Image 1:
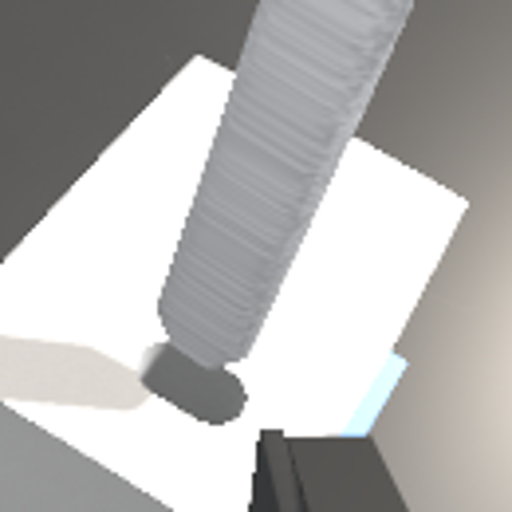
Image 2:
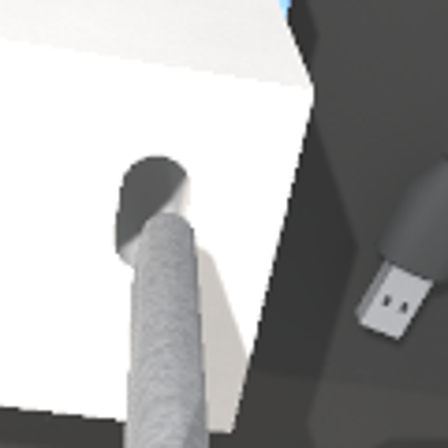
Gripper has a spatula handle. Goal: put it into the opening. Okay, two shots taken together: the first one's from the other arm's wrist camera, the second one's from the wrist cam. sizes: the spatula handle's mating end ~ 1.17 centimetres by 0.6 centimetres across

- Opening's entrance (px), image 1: (192, 382)
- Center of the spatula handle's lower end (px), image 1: (196, 346)
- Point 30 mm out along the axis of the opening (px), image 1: (241, 218)
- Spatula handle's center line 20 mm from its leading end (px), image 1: (243, 231)
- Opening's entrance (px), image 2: (152, 215)
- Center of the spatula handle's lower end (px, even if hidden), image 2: (162, 251)
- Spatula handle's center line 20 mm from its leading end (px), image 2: (163, 328)
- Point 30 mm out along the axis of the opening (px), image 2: (166, 342)
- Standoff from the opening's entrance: 8.1 mm
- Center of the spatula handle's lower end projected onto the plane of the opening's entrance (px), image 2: (158, 220)
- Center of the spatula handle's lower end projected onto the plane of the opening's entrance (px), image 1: (184, 385)
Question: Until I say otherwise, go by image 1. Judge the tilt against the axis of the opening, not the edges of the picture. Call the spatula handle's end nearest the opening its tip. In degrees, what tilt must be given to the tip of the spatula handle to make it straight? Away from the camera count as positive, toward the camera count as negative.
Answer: +2°
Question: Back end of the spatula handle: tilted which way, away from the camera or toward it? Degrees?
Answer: Away from the camera, 2°
